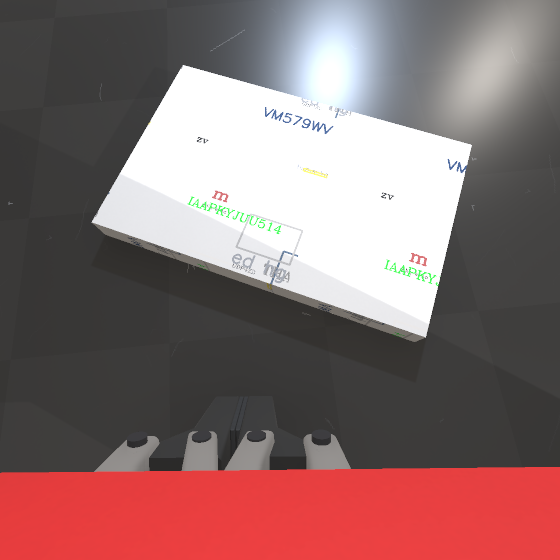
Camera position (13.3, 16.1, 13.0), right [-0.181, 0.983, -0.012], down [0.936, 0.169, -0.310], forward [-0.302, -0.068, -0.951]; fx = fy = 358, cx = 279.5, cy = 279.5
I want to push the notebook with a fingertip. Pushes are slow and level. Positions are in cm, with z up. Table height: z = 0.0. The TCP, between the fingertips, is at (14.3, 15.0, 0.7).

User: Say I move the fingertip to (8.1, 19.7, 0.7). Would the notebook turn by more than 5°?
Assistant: Yes.
